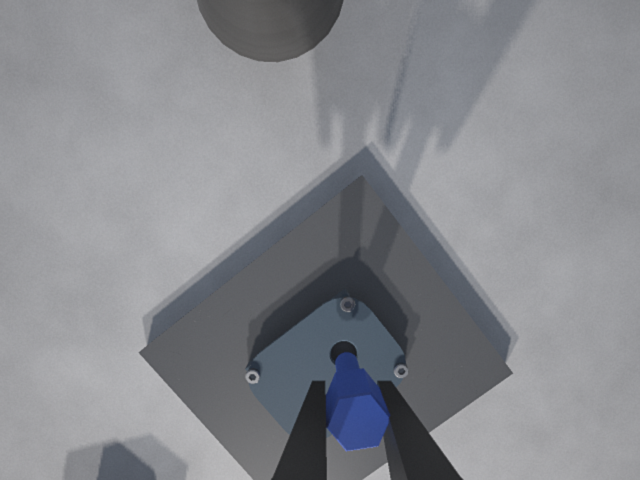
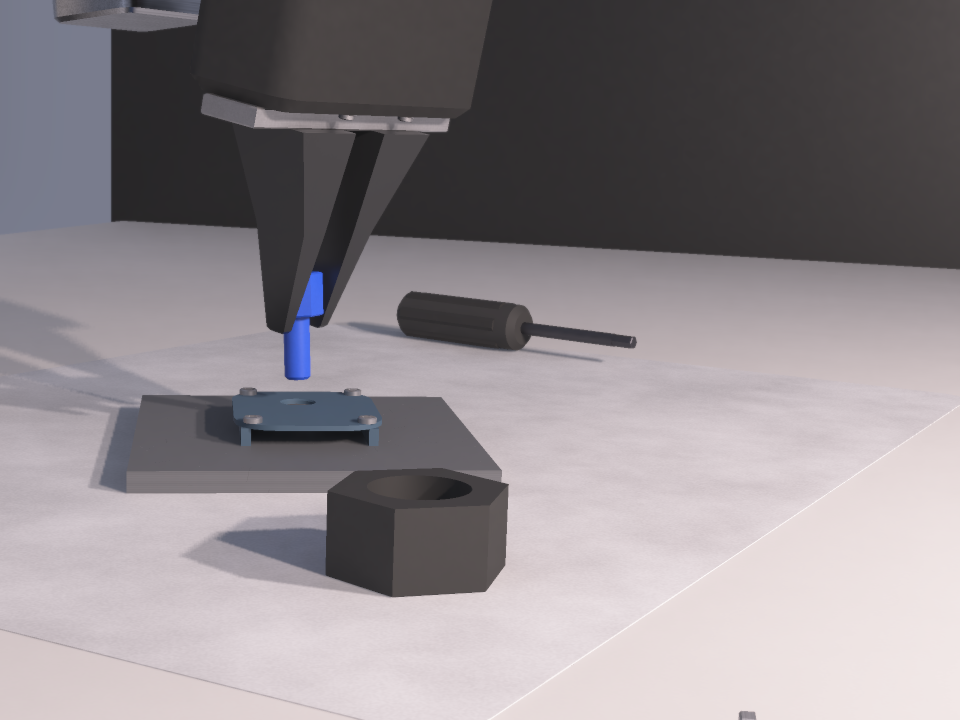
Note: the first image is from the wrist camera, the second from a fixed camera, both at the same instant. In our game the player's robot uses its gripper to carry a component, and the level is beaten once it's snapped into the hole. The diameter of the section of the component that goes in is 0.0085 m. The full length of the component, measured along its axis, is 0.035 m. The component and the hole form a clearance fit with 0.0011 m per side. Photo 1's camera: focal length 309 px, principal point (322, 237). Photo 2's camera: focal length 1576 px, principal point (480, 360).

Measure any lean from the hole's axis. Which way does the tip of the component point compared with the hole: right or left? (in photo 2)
Right

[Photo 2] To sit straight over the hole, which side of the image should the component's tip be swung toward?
Left
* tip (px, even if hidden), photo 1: (346, 362)
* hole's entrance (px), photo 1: (343, 354)
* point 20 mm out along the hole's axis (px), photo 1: (347, 383)
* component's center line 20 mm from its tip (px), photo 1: (352, 391)
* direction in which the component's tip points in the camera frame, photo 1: [-0.02, -0.05, 1.00]
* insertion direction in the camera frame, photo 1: [0.00, -0.11, 0.99]
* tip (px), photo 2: (297, 379)
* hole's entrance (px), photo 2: (297, 401)
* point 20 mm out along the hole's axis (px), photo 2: (299, 341)
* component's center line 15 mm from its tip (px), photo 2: (296, 333)
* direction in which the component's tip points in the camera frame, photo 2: [0.01, 0.99, 0.11]
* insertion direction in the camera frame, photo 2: [-0.04, 0.99, 0.15]
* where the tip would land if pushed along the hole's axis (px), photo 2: (297, 401)
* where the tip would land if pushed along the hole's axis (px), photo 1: (344, 352)

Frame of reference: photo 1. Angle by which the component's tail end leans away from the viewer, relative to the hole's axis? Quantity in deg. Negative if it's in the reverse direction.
-3
